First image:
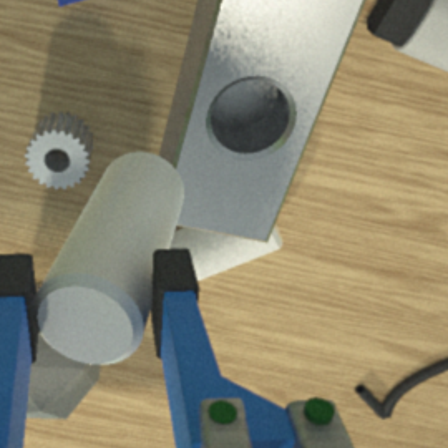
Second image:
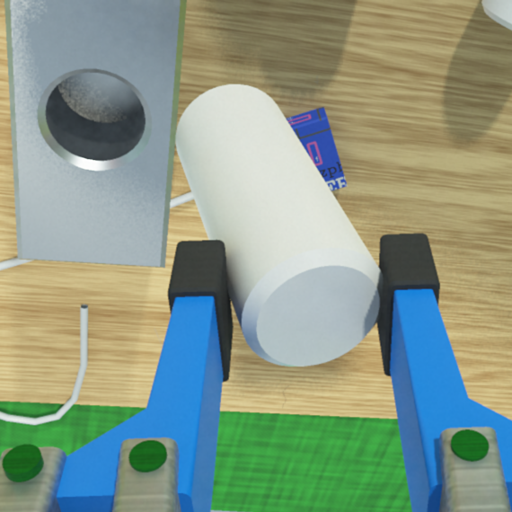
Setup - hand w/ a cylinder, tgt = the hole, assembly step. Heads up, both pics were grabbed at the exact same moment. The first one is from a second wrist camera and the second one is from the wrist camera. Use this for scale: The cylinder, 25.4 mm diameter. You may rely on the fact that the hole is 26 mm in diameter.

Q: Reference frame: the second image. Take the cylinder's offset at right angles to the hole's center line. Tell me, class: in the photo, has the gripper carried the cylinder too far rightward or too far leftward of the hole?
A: It has carried it too far rightward.
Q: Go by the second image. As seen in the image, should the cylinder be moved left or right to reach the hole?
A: Left
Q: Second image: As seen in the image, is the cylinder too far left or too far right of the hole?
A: Too far right
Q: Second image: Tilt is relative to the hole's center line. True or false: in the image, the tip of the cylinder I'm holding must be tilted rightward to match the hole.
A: True
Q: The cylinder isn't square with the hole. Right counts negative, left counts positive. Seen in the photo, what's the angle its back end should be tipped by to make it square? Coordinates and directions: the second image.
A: 10.0°
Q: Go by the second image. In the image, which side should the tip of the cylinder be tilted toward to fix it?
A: Right
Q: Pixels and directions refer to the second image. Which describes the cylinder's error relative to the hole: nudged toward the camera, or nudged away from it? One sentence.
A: It's nudged toward the camera.
